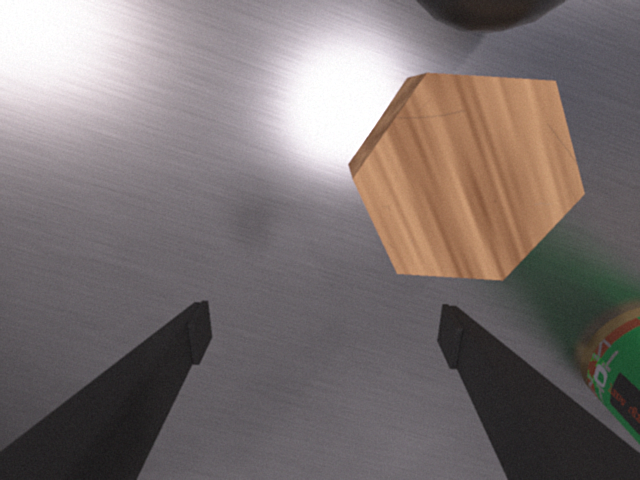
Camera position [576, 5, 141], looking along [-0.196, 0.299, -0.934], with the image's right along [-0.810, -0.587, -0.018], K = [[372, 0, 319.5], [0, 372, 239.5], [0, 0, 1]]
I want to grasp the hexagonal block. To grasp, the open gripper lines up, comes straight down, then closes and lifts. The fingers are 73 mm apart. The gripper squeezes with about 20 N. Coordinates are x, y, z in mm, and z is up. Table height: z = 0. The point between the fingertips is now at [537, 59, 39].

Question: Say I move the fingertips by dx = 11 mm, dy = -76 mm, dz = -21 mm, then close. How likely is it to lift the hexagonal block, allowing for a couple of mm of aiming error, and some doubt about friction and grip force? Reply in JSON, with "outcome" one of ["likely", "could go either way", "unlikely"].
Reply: {"outcome": "could go either way"}

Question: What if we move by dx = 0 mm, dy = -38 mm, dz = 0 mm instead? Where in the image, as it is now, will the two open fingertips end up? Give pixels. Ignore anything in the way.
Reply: [276, 227] and [530, 230]

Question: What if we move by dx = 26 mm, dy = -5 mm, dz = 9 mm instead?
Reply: [129, 276] and [390, 279]

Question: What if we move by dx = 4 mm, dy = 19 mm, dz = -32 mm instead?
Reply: [201, 303] and [378, 305]

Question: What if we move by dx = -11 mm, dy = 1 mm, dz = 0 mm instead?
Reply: [237, 338] and [461, 342]
